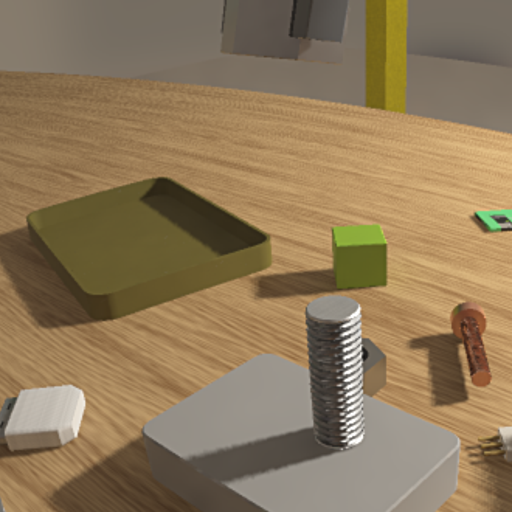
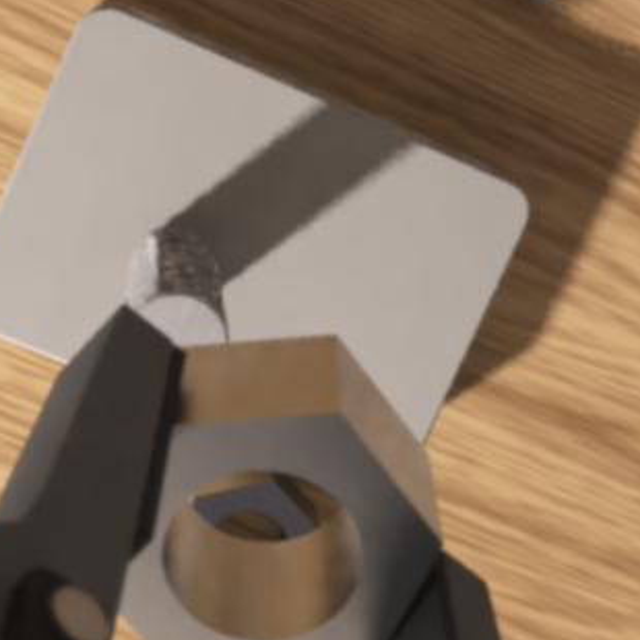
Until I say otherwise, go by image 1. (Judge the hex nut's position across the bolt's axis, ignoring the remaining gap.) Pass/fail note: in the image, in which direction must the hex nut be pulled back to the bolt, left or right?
Right

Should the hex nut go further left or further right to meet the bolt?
right

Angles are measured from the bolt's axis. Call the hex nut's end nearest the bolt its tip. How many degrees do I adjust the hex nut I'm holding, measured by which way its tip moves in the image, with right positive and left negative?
9°

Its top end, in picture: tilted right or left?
right

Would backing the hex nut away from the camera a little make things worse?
No

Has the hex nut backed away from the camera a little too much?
No

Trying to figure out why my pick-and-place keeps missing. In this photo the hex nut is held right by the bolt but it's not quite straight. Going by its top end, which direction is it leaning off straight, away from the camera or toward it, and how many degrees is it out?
Away from the camera, 8°

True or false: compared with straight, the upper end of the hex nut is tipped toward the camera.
False

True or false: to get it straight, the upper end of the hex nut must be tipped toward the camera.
True
